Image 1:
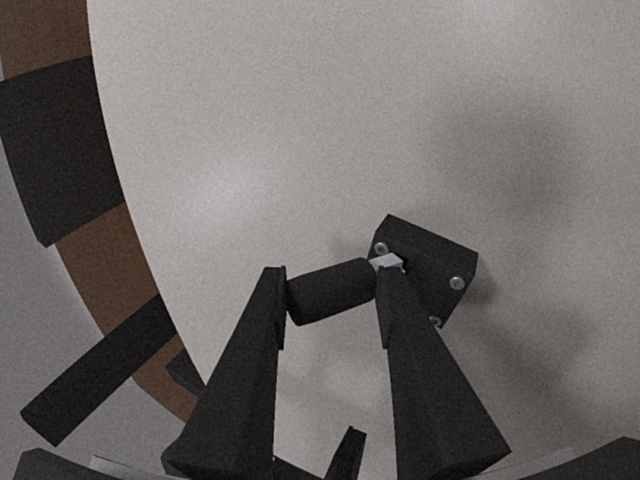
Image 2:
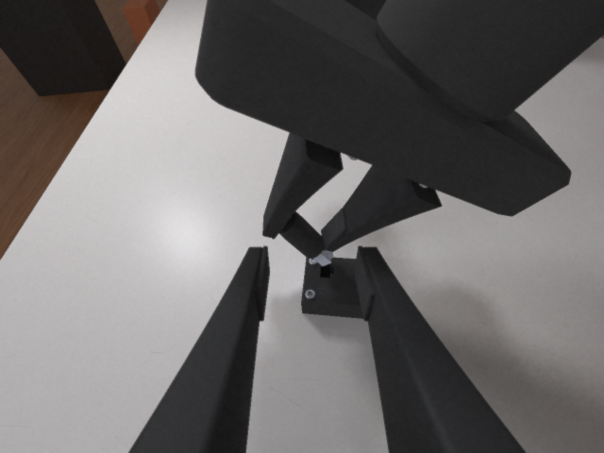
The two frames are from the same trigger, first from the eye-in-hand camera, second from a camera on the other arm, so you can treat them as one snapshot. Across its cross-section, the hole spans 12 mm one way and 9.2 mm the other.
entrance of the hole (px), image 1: (397,266)
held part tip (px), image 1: (395,268)
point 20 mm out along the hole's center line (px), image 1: (382,294)
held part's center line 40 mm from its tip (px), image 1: (306,299)
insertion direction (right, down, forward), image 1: [0.47, -0.48, 0.74]
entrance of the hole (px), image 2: (325,269)
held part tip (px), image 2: (326,257)
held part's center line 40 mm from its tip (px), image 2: (291,225)
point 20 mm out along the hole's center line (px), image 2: (326,254)
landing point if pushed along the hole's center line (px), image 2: (325,263)
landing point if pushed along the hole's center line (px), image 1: (401,258)
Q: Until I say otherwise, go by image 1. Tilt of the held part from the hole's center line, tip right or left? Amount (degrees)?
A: right, 31.9°
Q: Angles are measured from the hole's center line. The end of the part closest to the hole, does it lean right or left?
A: It leans right.
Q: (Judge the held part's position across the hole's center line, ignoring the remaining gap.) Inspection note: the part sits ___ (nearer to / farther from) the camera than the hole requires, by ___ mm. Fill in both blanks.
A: Nearer to, 4.8 mm
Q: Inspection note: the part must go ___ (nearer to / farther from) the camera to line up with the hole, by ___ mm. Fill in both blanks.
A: Farther from, 4.8 mm
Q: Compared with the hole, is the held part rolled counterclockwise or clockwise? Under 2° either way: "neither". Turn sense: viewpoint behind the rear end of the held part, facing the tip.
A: counterclockwise
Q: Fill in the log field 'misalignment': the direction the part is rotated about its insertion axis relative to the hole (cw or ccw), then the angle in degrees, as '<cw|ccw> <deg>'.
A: ccw 8.9
